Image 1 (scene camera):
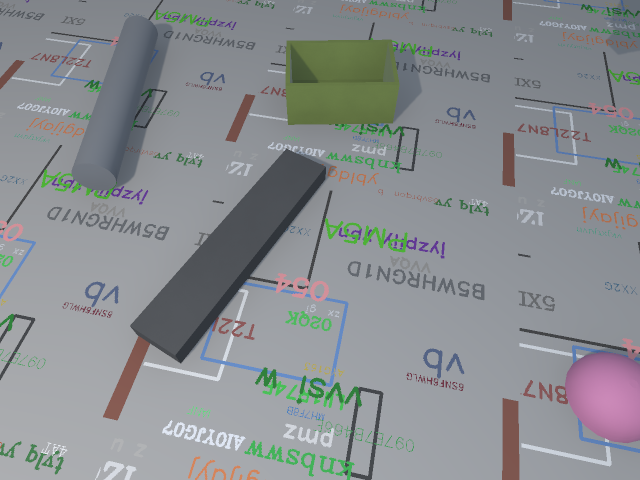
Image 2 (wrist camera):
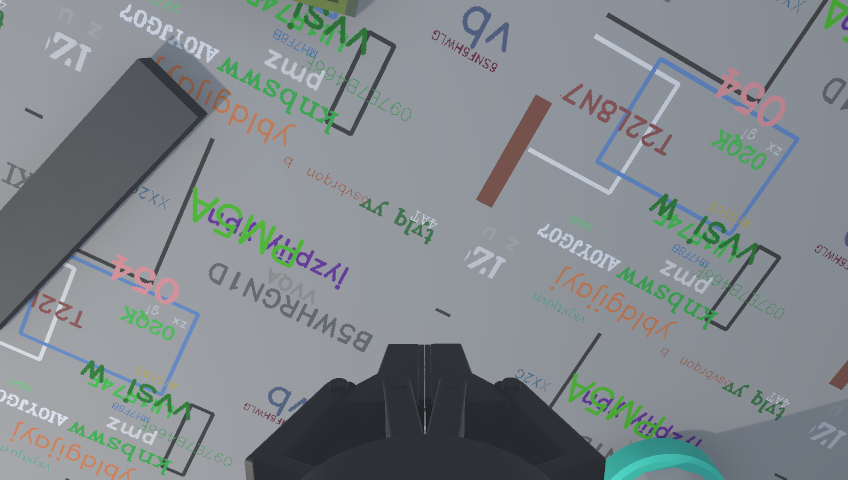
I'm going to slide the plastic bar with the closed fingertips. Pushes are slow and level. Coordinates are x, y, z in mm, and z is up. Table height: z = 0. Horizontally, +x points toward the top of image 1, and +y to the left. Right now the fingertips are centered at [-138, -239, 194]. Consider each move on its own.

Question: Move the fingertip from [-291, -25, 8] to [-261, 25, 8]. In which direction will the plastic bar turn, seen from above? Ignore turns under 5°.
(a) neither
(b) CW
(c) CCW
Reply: b

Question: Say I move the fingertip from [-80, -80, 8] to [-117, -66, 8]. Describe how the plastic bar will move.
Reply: It slides along with almost no turn.

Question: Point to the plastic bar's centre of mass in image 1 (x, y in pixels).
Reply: [239, 243]

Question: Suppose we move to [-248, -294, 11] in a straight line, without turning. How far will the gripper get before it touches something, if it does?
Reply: All the way

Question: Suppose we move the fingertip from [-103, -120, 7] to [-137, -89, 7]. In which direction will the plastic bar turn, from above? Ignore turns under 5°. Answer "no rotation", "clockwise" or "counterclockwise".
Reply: no rotation

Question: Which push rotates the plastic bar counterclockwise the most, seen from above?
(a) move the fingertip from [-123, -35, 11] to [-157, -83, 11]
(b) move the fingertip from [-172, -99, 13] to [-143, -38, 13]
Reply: (b)

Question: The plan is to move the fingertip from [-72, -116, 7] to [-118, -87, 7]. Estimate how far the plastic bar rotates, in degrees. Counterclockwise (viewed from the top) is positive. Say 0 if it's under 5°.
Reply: 0

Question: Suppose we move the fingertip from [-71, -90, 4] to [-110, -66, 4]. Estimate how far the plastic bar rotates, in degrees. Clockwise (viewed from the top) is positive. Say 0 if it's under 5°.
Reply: 0
